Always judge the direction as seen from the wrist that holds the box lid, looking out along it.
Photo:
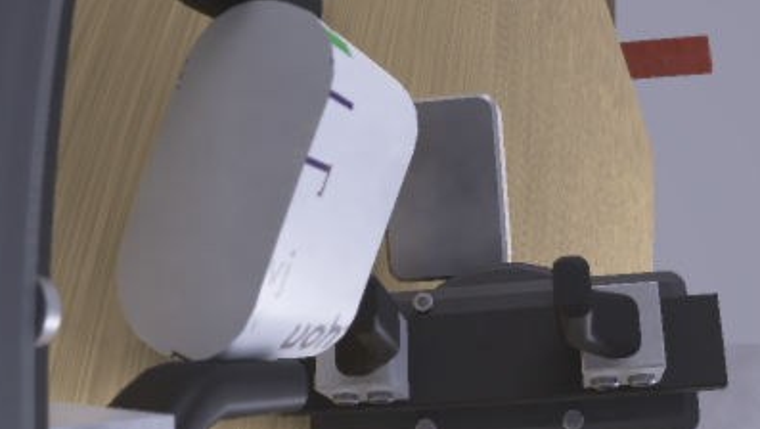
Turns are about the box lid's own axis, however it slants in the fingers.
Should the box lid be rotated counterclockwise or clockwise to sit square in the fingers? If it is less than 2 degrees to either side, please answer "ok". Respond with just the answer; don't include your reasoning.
Counterclockwise

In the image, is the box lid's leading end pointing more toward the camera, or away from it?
Away
